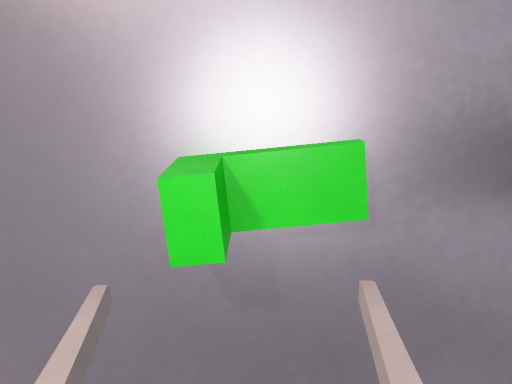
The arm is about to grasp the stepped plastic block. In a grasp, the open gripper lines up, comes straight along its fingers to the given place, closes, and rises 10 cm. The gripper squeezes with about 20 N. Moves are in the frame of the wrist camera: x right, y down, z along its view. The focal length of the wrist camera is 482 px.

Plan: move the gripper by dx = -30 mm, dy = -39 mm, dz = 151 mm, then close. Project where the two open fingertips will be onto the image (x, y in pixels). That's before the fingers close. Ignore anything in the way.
(136, 178) and (257, 175)

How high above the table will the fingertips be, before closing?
43 mm

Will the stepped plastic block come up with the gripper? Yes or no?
Yes

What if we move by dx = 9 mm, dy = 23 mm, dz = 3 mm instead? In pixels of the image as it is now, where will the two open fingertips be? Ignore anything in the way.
(142, 364) and (386, 360)

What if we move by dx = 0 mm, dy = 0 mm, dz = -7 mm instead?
(103, 297) and (364, 293)

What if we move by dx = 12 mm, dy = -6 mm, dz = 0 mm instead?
(151, 271) and (400, 267)

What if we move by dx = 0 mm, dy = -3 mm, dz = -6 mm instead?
(104, 288) and (363, 284)

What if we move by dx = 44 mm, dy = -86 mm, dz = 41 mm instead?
(255, 49) and (449, 44)

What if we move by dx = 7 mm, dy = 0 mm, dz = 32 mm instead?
(156, 274) and (359, 271)

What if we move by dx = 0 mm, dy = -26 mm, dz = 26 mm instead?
(132, 205) and (343, 200)
